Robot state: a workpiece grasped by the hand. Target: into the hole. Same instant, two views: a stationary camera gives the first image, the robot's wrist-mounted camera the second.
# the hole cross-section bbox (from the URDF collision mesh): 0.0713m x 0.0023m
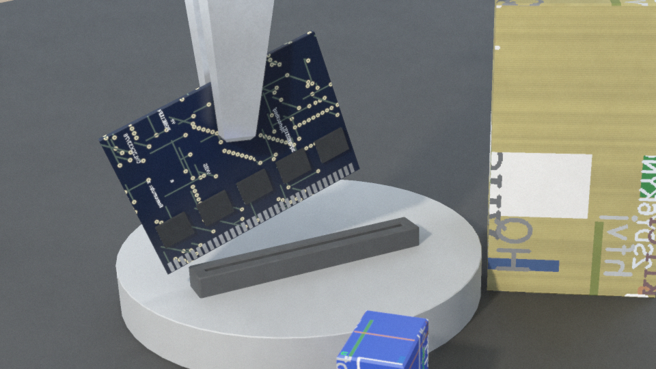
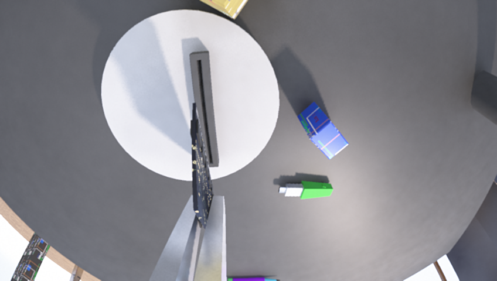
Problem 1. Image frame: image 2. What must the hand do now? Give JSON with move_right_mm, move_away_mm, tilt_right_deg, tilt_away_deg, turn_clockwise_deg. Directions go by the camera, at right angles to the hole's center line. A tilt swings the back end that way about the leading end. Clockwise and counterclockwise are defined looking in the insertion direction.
{"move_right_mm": -4.0, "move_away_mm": -13.5, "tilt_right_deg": -13, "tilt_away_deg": -16, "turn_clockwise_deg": -1}
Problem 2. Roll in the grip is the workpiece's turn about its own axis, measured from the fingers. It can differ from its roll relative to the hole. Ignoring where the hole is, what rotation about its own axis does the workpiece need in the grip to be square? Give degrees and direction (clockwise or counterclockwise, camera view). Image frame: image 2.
2° counterclockwise
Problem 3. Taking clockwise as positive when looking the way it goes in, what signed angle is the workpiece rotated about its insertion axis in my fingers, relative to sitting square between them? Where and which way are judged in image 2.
2°
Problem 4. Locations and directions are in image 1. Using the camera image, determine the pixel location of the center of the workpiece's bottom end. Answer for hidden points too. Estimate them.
[265, 219]
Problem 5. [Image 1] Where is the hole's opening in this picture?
[307, 245]
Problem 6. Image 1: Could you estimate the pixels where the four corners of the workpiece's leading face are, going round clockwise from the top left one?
[170, 270], [354, 169], [356, 171], [172, 272]
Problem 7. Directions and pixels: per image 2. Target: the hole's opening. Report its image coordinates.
[204, 117]
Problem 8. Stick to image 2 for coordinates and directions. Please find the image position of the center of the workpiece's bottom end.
[203, 147]
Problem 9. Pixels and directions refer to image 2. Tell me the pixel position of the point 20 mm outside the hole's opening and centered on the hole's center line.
[199, 133]
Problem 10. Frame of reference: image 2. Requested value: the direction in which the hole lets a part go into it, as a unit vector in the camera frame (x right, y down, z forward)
[-0.05, -0.53, 0.85]
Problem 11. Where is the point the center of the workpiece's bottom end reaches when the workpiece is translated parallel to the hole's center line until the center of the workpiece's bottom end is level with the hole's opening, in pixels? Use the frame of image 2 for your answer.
[205, 137]
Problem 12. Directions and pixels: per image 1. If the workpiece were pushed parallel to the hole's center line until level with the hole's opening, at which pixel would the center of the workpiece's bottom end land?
[267, 253]
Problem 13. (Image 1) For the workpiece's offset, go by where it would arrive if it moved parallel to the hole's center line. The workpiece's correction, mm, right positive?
13.4 mm
